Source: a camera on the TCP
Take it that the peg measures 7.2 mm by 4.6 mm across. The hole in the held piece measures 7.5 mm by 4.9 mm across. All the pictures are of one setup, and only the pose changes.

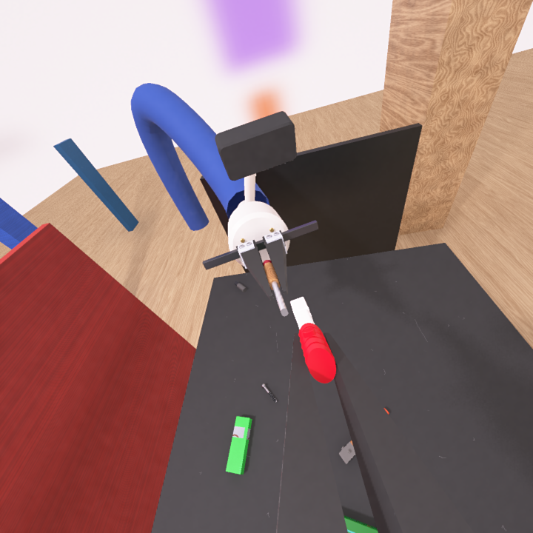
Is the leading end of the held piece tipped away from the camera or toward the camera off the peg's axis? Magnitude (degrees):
Away, 16°
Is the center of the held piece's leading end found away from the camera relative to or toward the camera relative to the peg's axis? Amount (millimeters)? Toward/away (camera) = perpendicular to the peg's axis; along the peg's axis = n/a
Toward, 3.6 mm
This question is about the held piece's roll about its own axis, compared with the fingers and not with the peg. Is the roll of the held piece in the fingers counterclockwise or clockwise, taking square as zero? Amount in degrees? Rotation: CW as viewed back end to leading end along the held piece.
Counterclockwise, 22°
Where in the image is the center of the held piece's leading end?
(299, 306)
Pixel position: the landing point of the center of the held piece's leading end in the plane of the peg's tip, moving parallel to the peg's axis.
(297, 302)

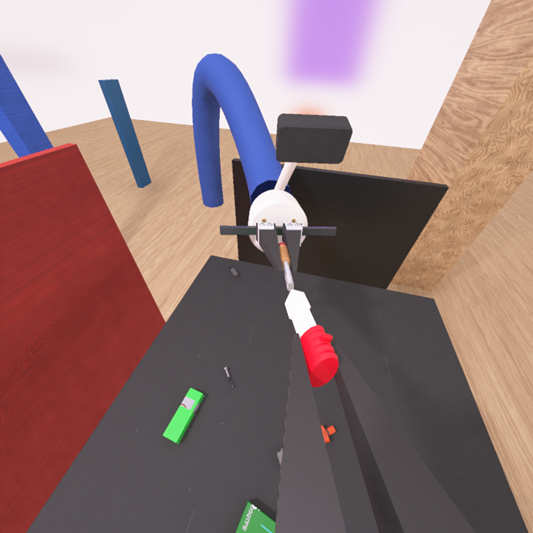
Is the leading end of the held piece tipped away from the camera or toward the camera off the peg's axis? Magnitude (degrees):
Away, 2°
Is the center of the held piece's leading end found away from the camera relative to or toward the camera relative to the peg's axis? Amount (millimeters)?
Toward, 2.8 mm
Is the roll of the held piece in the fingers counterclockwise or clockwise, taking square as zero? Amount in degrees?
Clockwise, 19°
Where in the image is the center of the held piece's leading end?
(294, 298)
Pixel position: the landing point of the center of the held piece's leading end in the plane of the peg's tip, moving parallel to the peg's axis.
(291, 283)

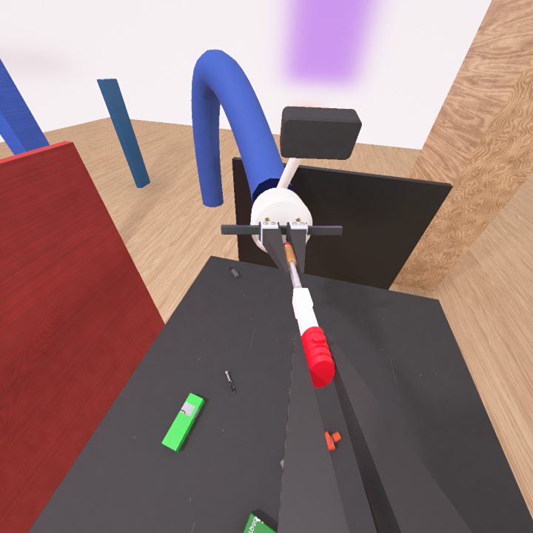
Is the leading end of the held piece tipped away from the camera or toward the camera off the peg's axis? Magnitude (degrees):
0°
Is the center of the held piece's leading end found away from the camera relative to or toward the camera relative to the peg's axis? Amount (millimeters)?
Toward, 0.1 mm
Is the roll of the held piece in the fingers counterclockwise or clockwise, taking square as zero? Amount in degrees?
0°
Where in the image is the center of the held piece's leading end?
(300, 295)
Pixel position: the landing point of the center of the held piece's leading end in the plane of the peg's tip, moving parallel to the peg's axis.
(298, 289)

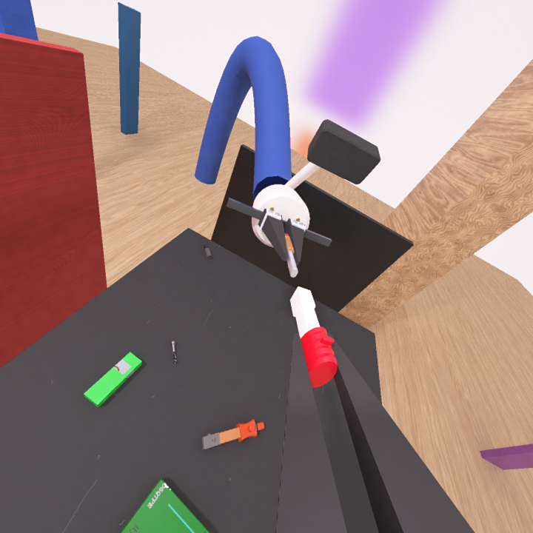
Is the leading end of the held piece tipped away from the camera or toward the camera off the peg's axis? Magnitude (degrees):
0°
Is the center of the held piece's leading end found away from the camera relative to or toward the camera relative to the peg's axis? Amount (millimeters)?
Away, 0.1 mm
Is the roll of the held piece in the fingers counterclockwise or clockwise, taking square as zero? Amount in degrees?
Clockwise, 22°
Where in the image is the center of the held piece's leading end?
(300, 295)
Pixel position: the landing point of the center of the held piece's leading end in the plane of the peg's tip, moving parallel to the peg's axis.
(294, 273)

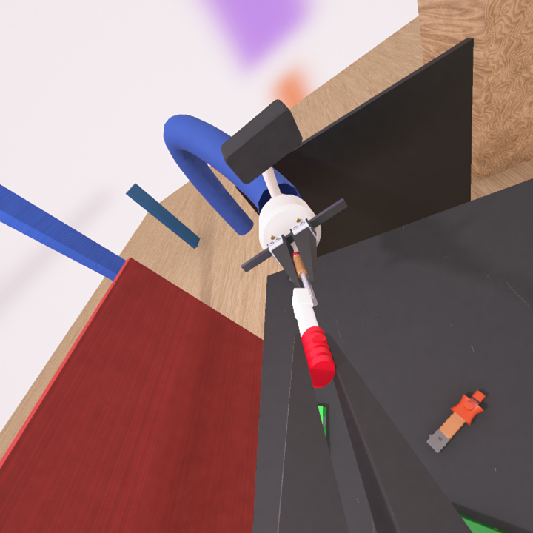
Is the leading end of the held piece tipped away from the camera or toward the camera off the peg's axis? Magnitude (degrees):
0°
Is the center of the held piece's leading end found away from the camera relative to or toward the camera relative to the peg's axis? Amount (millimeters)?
Toward, 10.5 mm
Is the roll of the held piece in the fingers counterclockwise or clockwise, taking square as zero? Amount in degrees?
Clockwise, 1°
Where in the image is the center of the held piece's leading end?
(300, 295)
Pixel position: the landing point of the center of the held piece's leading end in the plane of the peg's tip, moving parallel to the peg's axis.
(299, 293)

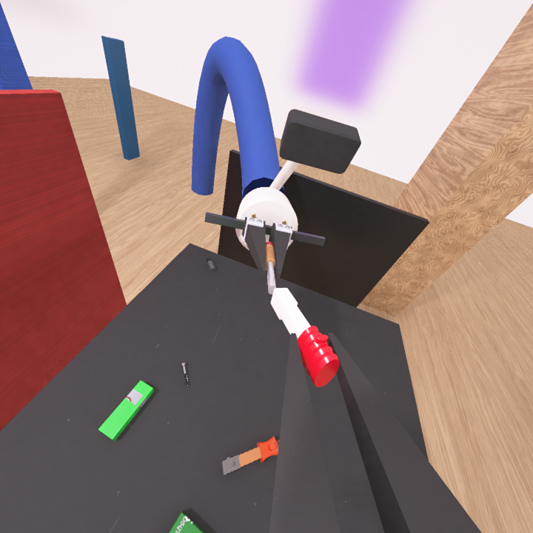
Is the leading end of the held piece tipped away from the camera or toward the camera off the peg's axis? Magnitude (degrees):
Toward, 5°
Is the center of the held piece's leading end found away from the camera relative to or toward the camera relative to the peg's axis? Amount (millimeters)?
Toward, 0.9 mm
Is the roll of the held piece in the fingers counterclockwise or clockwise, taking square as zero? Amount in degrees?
Clockwise, 10°
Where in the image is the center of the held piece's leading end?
(278, 295)
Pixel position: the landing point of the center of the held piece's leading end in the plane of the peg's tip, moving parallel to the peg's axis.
(277, 288)

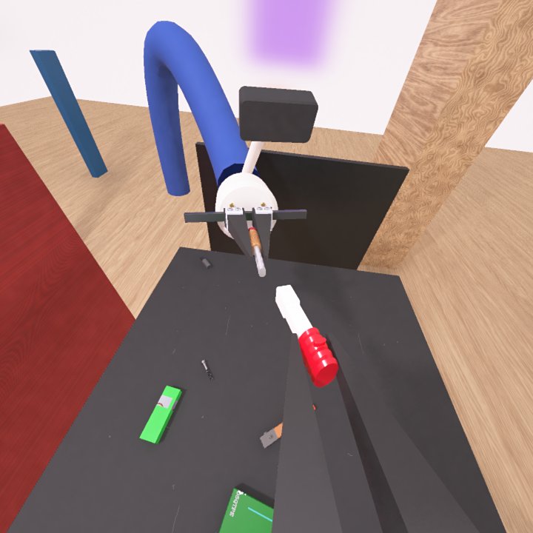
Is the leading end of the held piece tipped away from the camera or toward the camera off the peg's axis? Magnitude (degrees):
Toward, 4°
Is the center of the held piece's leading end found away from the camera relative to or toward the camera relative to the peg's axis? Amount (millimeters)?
Away, 6.5 mm
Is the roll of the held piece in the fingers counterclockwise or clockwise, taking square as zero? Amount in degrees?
Clockwise, 1°
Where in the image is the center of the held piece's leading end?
(282, 293)
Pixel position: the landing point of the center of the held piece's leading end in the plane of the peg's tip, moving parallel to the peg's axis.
(276, 276)
